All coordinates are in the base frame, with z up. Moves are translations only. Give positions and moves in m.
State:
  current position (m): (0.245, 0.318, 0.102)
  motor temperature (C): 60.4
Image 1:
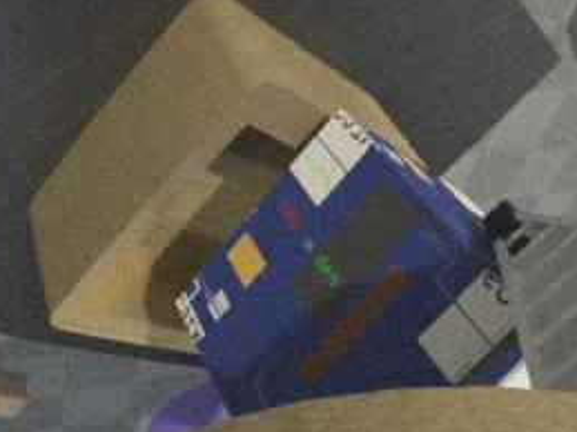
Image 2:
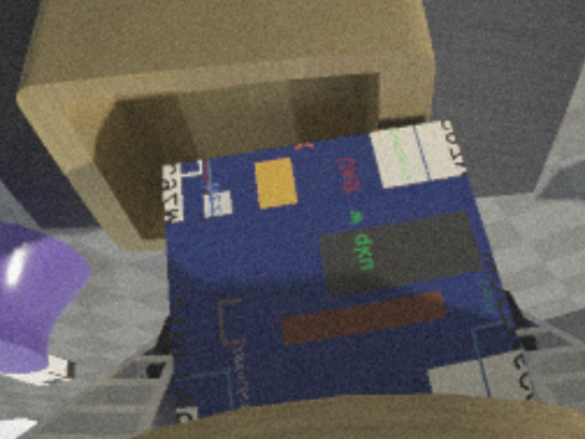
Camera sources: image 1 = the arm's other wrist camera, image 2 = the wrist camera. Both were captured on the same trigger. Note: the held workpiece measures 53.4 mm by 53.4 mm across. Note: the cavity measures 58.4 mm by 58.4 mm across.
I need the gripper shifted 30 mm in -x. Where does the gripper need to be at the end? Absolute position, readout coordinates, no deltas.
(0.215, 0.318, 0.102)
